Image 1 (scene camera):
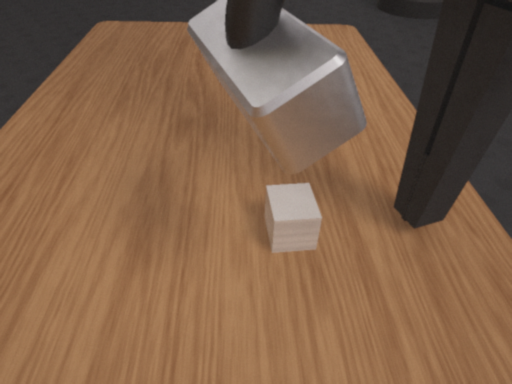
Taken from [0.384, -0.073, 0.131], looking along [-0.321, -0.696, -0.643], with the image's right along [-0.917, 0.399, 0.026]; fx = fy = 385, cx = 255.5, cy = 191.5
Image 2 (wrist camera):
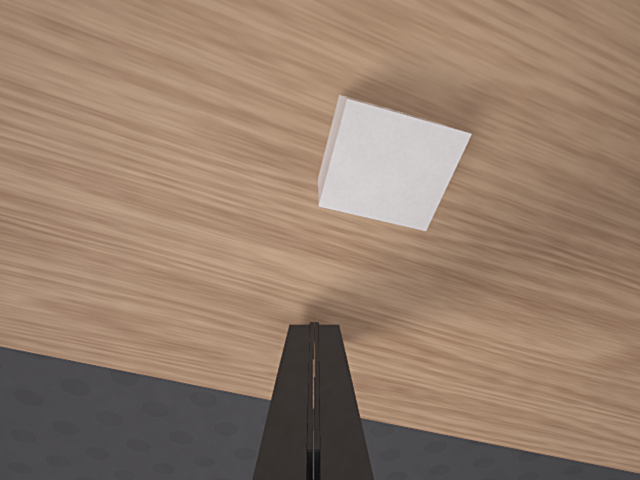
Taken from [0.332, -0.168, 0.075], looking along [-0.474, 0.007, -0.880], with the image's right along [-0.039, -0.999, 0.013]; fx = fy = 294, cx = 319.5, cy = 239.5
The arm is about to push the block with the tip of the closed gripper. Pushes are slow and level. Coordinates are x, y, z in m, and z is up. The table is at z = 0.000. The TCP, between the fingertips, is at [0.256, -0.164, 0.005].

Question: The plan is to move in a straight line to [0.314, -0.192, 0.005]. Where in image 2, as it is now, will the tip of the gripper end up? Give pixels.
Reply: [419, 159]

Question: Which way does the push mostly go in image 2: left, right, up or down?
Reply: up

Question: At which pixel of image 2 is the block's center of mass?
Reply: [380, 160]

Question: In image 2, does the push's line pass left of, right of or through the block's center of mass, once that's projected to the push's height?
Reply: Right of it

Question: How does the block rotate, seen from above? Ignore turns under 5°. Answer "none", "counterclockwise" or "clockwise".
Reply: counterclockwise

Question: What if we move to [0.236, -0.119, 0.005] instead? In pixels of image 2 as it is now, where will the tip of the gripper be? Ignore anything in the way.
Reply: [192, 384]
